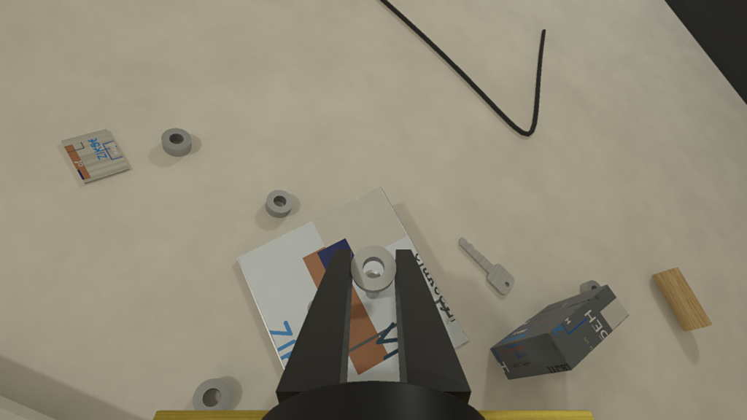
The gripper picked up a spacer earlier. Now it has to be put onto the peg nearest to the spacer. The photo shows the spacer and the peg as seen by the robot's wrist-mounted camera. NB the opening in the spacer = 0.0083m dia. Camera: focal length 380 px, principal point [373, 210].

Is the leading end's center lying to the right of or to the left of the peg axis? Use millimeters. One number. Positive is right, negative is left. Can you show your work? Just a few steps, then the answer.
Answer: Leading end at [373, 271], peg at [372, 278]
Gap along the axis ≈ 13.9 mm
Pushed straight on, it lands at [373, 276]
Its miss has a component of 1.3 px right
Scale that way ≈ 2.32 px/mm
Offset = 1.3 / 2.32 = 0.6 mm
So: 0.6
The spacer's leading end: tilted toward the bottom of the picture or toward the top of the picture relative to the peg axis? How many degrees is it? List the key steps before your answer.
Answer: Leading end at [373, 271]
10 mm back along its center line: [373, 266]
If it were straight, that would be at [373, 266]
The difference has a component of 0.7 px toward the top of the picture
At about 2.68 px/mm, that's 0.7 / 2.68 = 0.3 mm
Its tail end leans asin(0.3 / 10) = 2° that way, so its leading end points toward the bottom of the picture
So: down, 2 degrees
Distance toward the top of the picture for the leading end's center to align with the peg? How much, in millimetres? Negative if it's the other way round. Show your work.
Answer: Leading end at [373, 271], peg at [372, 278]
Gap along the axis ≈ 13.9 mm
Pushed straight on, it lands at [373, 276]
Its miss has a component of 1.9 px toward the top of the picture
Scale that way ≈ 2.33 px/mm
Offset = 1.9 / 2.33 = 0.8 mm
So: -0.8
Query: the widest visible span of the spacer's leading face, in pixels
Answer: 43 px
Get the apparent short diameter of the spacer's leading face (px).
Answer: 43 px
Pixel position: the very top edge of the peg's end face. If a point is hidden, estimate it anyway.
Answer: [372, 272]
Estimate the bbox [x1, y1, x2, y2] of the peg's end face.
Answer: [366, 272, 377, 283]
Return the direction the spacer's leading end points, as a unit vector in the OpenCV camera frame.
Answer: [-0.01, 0.33, 0.94]
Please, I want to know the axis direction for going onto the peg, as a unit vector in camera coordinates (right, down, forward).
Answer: [0.00, 0.31, 0.95]
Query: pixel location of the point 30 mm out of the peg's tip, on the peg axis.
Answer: [371, 266]
